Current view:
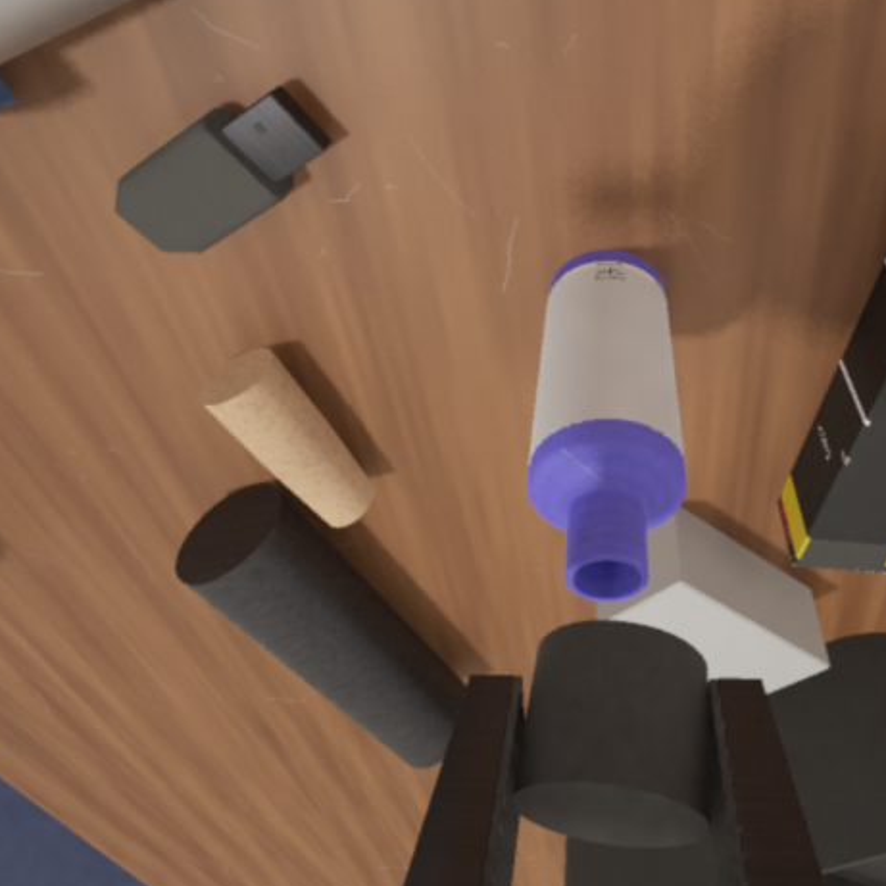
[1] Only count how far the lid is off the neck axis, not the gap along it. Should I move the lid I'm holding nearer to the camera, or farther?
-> I should move it farther.
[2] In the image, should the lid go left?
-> Yes
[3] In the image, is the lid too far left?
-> No
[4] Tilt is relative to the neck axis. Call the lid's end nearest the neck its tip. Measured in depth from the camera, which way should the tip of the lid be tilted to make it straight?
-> Away from the camera
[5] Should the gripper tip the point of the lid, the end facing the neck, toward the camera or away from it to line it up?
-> Away from it
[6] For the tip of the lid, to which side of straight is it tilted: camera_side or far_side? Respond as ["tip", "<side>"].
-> ["tip", "camera_side"]
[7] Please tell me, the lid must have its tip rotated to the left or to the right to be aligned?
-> To the left.
